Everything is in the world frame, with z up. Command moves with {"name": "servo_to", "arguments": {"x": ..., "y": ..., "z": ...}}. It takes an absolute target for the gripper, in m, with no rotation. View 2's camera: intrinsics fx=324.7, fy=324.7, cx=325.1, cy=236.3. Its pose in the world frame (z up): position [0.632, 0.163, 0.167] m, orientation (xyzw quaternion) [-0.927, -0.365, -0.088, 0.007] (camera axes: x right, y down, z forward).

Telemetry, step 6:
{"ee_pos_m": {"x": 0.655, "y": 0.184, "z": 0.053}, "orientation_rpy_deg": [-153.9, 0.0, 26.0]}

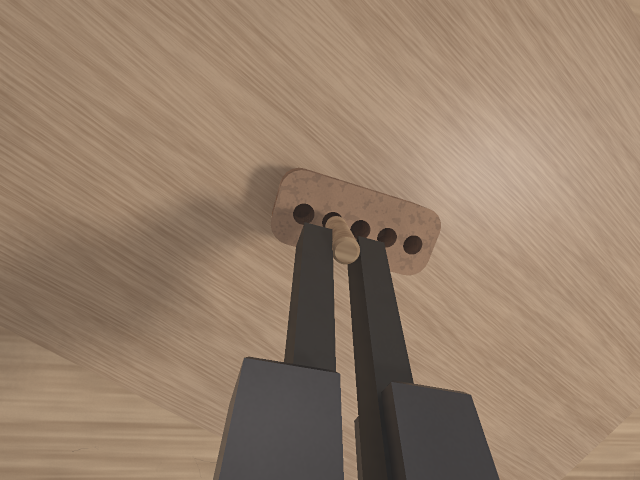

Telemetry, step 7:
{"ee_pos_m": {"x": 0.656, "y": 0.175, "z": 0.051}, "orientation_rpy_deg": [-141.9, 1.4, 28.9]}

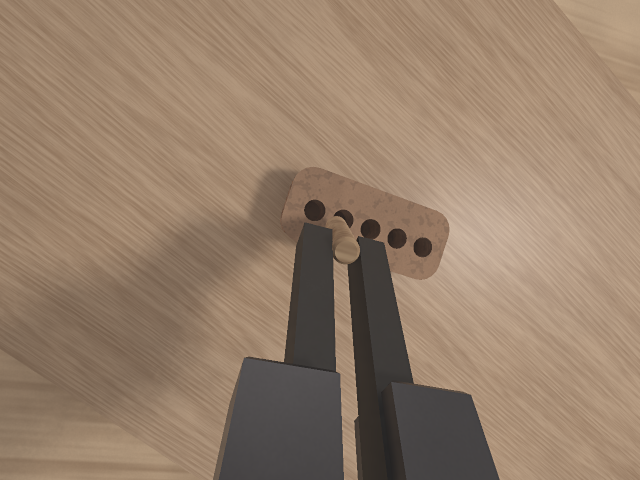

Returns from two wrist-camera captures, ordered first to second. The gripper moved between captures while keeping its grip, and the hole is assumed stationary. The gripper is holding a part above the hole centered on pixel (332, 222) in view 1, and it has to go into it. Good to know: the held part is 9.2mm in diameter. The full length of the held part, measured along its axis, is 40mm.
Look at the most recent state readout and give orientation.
[-141.9, 1.4, 28.9]
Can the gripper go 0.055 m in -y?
{"name": "servo_to", "arguments": {"x": 0.656, "y": 0.120, "z": 0.051}}
